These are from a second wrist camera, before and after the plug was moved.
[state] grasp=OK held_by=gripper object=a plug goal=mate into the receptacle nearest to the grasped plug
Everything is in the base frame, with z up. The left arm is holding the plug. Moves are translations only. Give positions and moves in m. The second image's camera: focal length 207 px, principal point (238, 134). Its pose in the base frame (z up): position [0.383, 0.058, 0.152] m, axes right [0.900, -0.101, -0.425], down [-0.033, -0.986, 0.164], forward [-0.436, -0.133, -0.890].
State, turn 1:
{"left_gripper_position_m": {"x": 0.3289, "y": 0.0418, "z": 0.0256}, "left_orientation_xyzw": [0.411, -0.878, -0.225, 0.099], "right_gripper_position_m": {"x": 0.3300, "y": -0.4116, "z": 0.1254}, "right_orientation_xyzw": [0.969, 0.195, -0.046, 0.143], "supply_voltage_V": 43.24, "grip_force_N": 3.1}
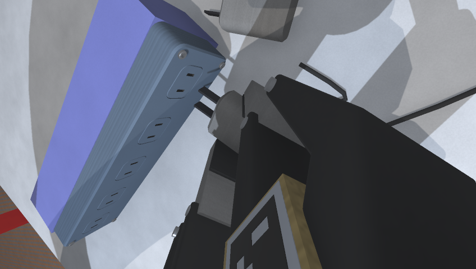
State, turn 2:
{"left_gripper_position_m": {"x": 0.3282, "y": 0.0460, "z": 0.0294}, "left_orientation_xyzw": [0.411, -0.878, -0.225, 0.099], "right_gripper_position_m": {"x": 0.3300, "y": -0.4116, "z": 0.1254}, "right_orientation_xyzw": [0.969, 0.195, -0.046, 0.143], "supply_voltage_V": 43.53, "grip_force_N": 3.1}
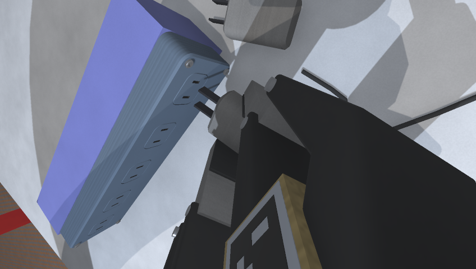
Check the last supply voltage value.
43.53 V

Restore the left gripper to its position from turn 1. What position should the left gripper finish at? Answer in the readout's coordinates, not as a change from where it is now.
{"x": 0.3289, "y": 0.0418, "z": 0.0256}
